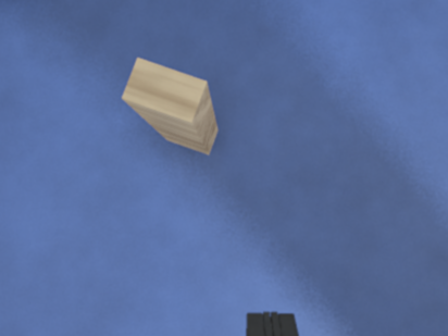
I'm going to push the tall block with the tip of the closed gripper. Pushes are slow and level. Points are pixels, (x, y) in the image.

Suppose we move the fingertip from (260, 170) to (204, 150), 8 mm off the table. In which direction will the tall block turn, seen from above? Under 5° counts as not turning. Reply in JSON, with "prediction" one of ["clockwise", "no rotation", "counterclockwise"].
{"prediction": "clockwise"}
